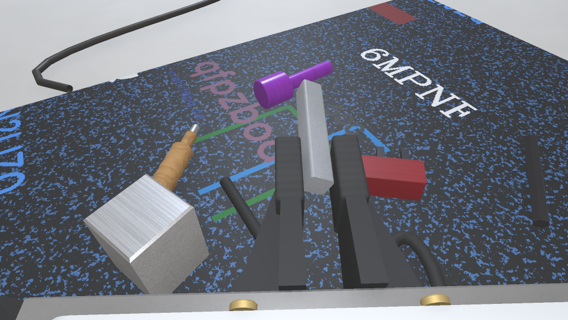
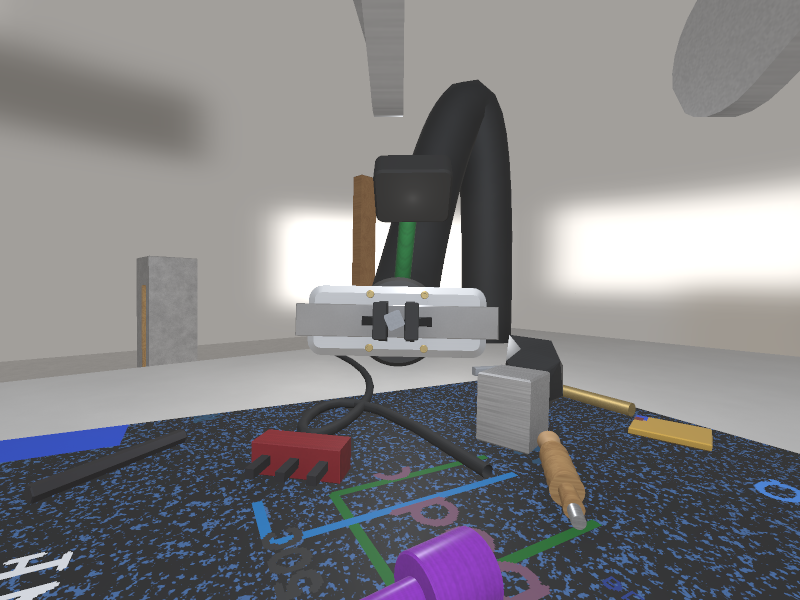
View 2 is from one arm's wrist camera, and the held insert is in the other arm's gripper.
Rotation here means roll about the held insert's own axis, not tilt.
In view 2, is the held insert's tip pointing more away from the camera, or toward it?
Toward
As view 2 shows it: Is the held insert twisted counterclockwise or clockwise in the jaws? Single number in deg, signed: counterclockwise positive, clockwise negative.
24
